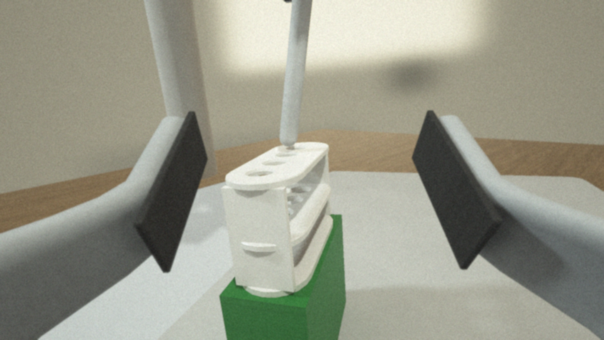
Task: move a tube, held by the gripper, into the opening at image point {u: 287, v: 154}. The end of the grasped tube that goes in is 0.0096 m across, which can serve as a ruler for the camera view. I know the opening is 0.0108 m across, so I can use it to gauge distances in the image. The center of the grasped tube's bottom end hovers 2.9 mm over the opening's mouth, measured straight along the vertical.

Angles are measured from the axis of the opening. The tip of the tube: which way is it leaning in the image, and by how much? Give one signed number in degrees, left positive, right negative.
11°
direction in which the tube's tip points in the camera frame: [-0.11, 0.94, 0.31]
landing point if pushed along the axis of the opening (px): (288, 151)
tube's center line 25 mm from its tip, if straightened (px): (283, 98)
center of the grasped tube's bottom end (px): (287, 146)
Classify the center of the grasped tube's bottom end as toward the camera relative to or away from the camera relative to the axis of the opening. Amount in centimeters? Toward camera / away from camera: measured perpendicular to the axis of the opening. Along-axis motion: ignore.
Hard to tell from this view: probably between 0.20 cm away and 1.40 cm away. I'd look again from closer, or from another side.
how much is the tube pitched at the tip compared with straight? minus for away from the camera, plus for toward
-4°
